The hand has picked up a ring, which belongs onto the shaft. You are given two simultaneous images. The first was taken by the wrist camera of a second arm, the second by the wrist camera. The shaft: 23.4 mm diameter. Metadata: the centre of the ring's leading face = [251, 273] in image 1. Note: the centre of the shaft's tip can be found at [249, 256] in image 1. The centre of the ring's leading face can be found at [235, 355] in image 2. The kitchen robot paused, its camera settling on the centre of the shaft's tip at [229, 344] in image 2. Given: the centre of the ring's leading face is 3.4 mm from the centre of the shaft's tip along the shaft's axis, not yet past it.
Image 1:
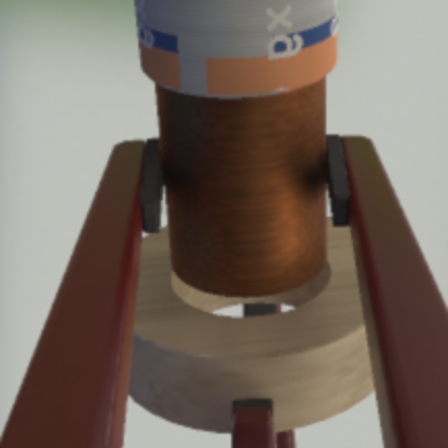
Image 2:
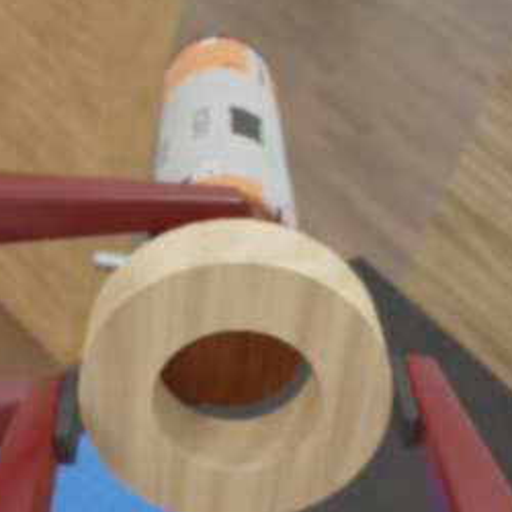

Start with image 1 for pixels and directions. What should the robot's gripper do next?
Move the ring 0.9 mm toward the camera. Then slide it straight on.
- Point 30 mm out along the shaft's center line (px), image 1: [257, 414]
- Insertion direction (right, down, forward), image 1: [0.00, -0.88, -0.48]
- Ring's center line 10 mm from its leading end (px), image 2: [237, 391]
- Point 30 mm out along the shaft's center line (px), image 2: [233, 462]
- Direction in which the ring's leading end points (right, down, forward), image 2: [-0.10, -0.61, 0.78]
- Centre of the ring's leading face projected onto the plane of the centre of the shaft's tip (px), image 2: [234, 344]
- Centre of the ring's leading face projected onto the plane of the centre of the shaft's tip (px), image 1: [250, 253]

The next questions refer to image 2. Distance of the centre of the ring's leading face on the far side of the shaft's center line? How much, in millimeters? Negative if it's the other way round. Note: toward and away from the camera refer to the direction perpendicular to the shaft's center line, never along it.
-0.1
